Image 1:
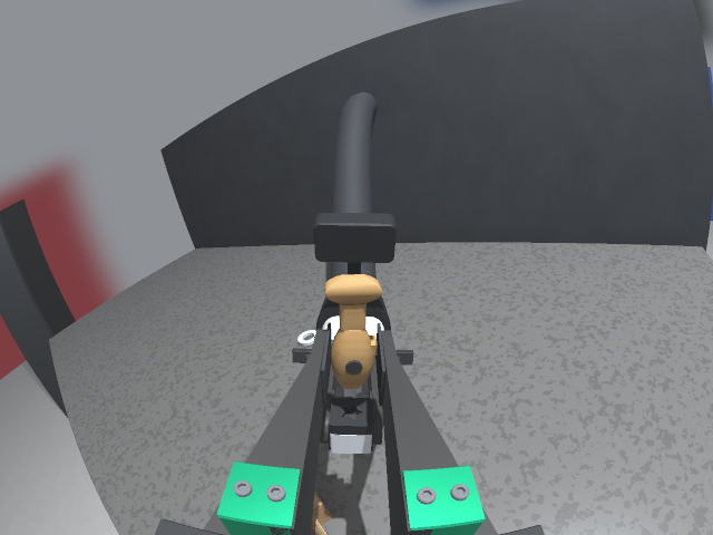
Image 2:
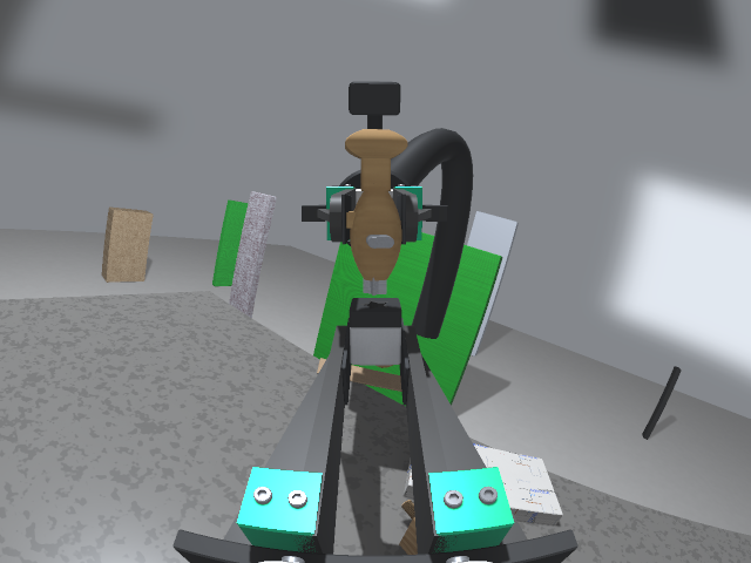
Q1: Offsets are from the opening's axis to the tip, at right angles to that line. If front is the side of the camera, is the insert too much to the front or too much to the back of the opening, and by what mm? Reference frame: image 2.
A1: Too much to the front, 6.8 mm.
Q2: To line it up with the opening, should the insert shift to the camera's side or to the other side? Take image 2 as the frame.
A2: the other side
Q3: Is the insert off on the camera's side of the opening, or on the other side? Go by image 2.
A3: the camera's side
